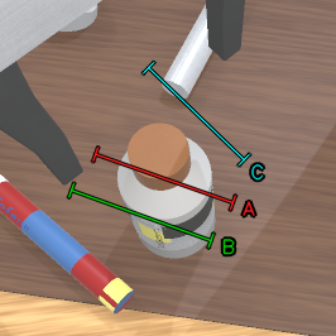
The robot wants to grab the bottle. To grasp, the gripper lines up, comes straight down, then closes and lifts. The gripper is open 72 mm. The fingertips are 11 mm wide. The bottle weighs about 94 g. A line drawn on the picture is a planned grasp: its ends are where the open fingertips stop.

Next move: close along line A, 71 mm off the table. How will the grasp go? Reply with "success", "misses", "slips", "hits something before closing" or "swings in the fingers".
success
